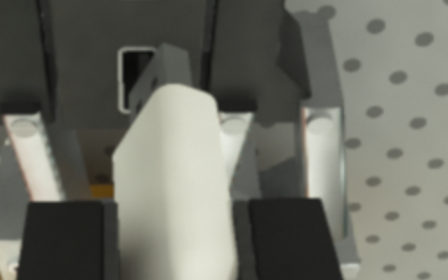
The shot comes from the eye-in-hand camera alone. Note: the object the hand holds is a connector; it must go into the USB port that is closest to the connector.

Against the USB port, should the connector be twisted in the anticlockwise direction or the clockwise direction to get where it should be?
anticlockwise
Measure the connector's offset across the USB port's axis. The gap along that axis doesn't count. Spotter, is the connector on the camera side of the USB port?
Yes
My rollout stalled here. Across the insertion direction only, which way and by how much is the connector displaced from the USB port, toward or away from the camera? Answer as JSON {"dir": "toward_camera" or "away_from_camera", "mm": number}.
{"dir": "toward_camera", "mm": 1.7}
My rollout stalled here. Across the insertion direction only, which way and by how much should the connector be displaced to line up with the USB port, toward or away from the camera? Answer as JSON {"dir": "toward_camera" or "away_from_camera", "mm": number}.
{"dir": "away_from_camera", "mm": 1.7}
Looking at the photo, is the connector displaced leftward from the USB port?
No
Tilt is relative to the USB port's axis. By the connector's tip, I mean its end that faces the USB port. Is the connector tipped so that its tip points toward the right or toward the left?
Its tip points toward the left.
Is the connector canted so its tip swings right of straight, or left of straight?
Left
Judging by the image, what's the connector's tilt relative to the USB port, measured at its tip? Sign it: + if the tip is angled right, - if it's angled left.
-2°
